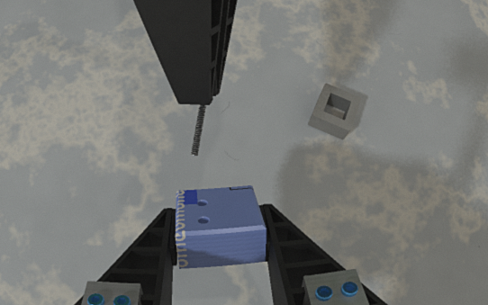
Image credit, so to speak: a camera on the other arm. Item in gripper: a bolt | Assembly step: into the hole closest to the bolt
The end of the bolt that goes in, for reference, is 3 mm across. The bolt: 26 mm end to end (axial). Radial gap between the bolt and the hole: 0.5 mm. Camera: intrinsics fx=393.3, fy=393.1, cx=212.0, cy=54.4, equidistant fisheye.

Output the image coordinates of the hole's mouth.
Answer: (202, 202)
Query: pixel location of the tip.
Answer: (194, 155)
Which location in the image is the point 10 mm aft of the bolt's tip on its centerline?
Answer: (198, 129)
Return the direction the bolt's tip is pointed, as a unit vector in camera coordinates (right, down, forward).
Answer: [-0.17, 0.99, -0.03]
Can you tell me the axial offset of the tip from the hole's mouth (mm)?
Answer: 21
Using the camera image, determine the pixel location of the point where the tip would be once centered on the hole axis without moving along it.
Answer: (198, 156)
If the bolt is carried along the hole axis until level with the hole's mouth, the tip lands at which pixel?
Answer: (197, 201)
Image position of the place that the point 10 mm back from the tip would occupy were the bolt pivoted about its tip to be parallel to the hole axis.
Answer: (192, 131)
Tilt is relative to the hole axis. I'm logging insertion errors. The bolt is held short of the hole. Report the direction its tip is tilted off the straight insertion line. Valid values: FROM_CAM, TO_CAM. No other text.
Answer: TO_CAM
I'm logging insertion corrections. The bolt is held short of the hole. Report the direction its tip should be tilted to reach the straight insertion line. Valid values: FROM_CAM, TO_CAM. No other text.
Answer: FROM_CAM
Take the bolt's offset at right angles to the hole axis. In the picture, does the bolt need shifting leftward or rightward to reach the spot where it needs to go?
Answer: It needs shifting rightward.
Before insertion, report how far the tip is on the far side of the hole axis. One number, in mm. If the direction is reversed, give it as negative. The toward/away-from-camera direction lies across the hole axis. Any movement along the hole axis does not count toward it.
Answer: 1
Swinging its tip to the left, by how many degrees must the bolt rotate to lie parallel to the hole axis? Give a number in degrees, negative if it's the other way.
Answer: -12.9
